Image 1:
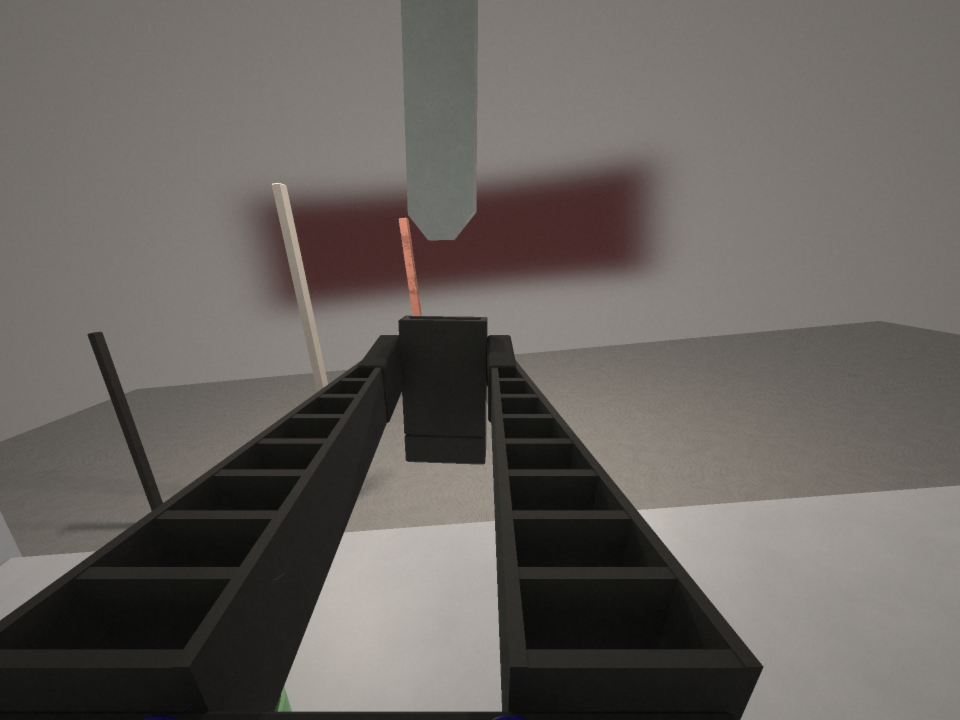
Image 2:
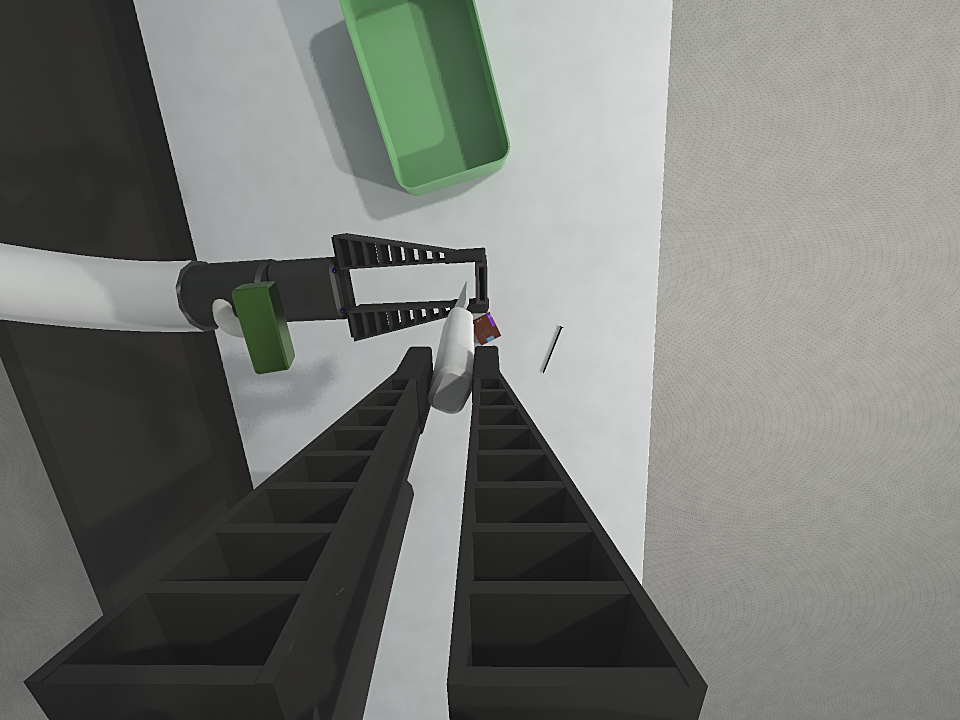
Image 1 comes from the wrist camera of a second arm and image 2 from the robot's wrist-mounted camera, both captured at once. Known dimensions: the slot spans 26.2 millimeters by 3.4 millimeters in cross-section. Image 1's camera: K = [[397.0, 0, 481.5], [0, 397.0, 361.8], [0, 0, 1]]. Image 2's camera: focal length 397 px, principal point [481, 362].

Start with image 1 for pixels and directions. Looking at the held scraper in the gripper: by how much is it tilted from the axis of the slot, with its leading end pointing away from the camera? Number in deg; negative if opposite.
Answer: -1
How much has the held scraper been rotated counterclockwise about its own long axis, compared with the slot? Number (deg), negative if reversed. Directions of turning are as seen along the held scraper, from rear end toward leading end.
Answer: -26
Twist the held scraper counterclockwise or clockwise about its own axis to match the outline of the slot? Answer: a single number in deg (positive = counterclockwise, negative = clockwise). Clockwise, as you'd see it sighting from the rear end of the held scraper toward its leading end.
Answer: 26
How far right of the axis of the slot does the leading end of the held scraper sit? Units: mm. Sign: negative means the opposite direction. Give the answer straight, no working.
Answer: 0
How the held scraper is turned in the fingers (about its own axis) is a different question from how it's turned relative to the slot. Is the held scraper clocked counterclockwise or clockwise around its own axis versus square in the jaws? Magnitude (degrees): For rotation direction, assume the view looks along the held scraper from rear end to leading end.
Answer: Clockwise, 26°
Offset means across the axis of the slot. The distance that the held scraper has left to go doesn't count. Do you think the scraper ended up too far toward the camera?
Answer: Yes
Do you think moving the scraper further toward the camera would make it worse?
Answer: Yes
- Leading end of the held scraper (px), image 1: [441, 240]
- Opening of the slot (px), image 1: [444, 318]
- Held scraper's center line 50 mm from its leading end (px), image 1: [438, 57]
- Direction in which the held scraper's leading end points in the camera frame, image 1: [-0.01, 0.97, 0.26]
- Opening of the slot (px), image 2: [481, 284]
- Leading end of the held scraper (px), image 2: [460, 294]
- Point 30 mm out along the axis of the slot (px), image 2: [481, 291]
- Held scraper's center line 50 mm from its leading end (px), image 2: [459, 311]
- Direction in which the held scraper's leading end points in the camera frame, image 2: [-0.03, -0.37, 0.93]
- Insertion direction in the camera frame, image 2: [0.00, -0.37, 0.93]
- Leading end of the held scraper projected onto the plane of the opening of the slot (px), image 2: [462, 287]
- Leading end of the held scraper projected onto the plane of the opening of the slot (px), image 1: [442, 326]
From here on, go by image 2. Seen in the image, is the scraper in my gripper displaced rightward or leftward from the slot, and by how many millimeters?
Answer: Leftward, 15 mm
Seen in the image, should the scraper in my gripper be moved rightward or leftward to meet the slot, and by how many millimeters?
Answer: Rightward, 15 mm
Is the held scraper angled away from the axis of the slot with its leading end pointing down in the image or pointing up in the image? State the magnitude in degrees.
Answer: 0°
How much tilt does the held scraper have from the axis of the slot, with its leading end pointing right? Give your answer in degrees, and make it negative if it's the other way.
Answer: -1
